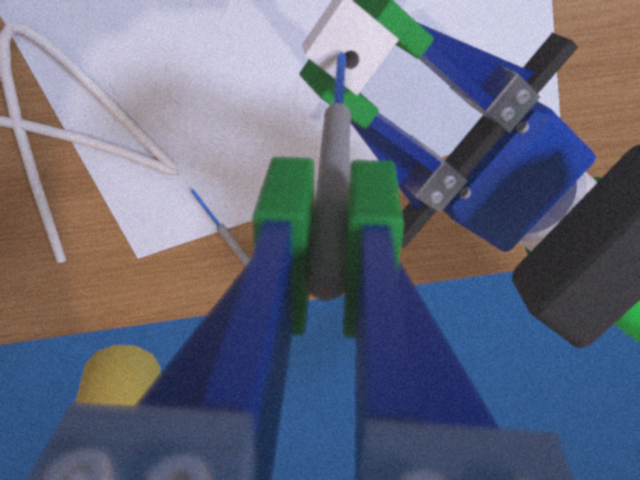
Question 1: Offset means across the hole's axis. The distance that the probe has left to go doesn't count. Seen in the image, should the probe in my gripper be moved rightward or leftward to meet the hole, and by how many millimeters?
Rightward, 2.7 mm
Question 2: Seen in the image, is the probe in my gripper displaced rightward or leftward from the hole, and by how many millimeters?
Leftward, 2.7 mm
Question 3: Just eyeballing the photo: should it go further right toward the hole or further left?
It should go further right.
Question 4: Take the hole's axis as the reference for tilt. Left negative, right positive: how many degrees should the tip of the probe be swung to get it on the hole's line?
-6°
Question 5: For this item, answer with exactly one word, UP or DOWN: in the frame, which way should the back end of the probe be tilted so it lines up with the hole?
UP
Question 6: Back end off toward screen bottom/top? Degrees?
Toward screen bottom, 19°
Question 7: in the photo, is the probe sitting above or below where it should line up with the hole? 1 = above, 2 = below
1
